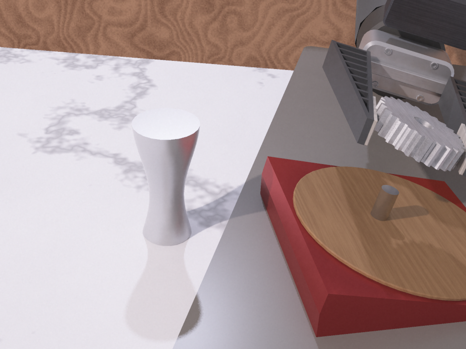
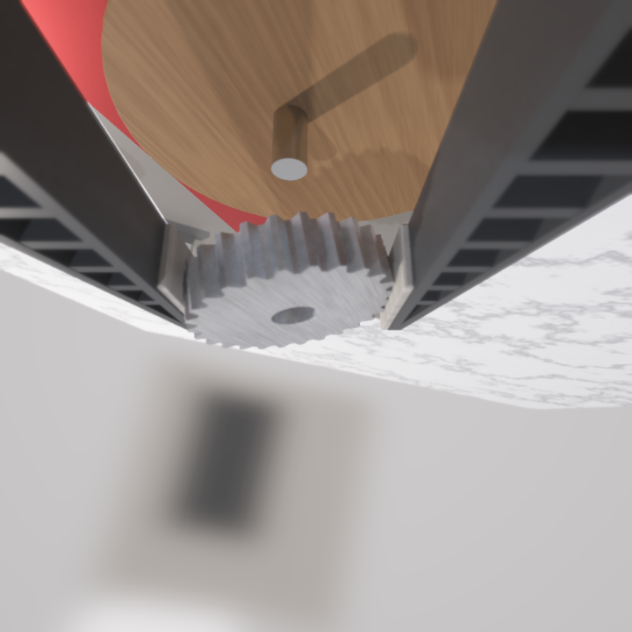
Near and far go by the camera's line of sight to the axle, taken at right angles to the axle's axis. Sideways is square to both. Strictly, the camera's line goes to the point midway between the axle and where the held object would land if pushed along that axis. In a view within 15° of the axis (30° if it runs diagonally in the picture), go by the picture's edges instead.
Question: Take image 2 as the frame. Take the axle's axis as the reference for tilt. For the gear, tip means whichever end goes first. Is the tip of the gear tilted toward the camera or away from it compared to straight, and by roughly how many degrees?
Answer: Away from the camera, 4°

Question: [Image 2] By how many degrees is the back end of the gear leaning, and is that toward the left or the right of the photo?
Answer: 10°, toward the right.

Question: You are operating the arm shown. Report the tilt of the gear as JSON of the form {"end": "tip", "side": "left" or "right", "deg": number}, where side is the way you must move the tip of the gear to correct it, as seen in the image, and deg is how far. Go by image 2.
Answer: {"end": "tip", "side": "right", "deg": 10}
